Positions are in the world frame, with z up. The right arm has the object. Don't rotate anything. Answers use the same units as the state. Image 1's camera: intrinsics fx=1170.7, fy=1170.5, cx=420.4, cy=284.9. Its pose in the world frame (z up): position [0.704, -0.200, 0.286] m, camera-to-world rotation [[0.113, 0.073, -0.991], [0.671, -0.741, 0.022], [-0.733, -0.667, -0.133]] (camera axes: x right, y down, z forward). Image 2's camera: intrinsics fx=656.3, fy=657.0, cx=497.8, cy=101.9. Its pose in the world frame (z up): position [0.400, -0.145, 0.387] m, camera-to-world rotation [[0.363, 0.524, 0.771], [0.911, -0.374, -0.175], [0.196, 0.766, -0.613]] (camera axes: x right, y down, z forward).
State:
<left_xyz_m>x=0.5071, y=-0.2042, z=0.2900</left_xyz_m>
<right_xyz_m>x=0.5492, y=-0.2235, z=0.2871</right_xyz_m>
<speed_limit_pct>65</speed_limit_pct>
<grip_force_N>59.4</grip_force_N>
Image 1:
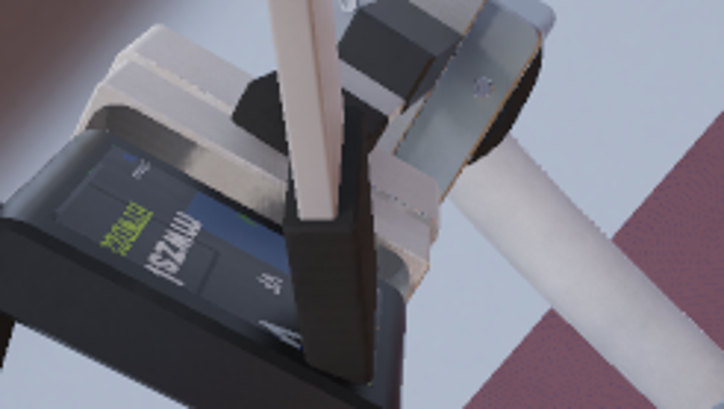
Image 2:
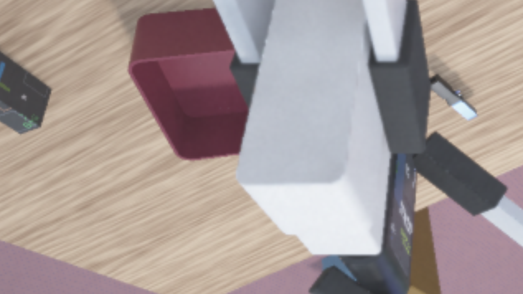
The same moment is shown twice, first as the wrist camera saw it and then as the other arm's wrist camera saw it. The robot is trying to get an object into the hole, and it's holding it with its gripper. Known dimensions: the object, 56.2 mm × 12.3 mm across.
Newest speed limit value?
65%

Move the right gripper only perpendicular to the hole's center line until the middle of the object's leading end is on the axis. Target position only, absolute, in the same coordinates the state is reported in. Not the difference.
x=0.5492, y=-0.2235, z=0.2873

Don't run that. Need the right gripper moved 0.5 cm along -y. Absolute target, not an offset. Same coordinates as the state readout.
x=0.5492, y=-0.2285, z=0.2871
